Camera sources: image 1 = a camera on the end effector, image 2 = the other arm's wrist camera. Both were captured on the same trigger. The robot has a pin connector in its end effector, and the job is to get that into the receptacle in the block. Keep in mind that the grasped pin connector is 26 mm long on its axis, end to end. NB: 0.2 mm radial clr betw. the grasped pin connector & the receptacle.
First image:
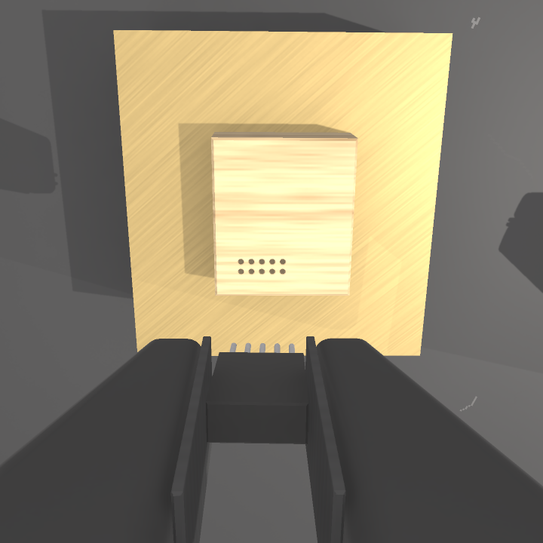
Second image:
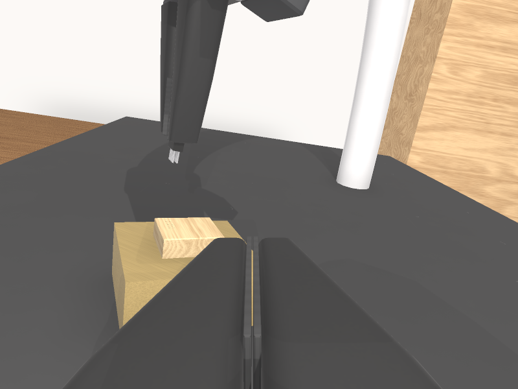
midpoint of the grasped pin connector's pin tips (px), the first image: (262, 352)
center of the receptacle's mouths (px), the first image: (261, 266)
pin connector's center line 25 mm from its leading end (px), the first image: (257, 420)
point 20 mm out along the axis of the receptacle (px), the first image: (262, 297)
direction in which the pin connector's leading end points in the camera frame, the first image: [0.02, -0.23, 0.97]
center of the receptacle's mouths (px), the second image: (169, 224)
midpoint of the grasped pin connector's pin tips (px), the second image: (172, 161)
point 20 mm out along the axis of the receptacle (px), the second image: (172, 195)
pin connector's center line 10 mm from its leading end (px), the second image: (175, 145)
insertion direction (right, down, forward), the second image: [-0.16, 0.94, 0.29]
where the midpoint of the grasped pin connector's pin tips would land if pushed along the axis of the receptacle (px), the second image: (167, 224)
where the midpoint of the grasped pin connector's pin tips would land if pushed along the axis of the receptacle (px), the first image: (261, 273)
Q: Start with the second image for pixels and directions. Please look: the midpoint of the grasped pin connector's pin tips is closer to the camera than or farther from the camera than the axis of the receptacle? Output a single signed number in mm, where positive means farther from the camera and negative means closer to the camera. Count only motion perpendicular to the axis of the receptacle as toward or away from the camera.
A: -0.4
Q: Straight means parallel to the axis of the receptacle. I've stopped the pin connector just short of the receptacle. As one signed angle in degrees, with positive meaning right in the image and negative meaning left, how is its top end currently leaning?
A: 5°
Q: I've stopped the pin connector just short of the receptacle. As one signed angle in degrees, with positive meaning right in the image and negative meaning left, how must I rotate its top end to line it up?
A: -5°
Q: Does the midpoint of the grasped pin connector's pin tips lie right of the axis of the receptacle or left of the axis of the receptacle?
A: left
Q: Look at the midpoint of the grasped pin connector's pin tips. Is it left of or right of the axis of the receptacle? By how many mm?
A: left, 1.6 mm
